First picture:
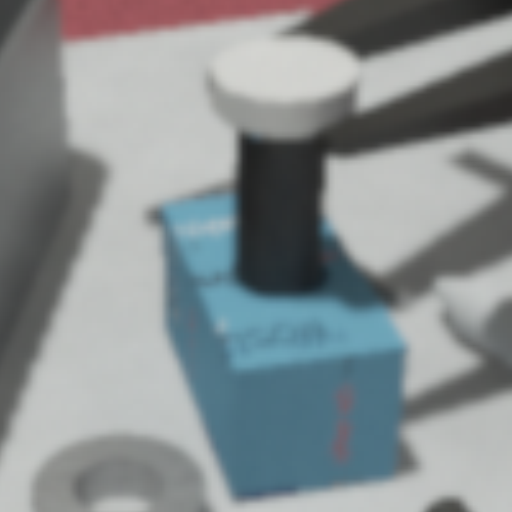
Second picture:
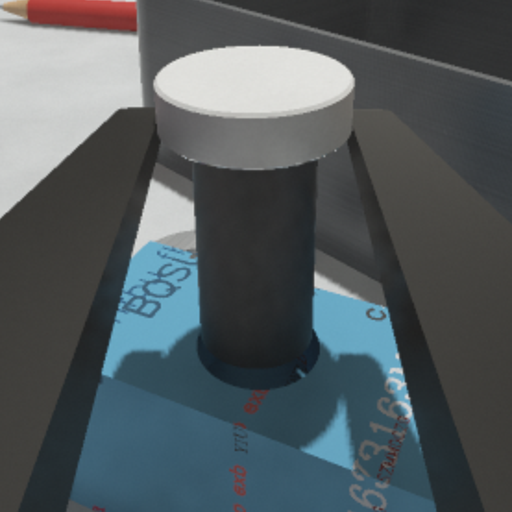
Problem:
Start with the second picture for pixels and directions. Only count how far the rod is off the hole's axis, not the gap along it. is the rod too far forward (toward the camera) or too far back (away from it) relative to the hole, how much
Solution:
too far back, 2 mm
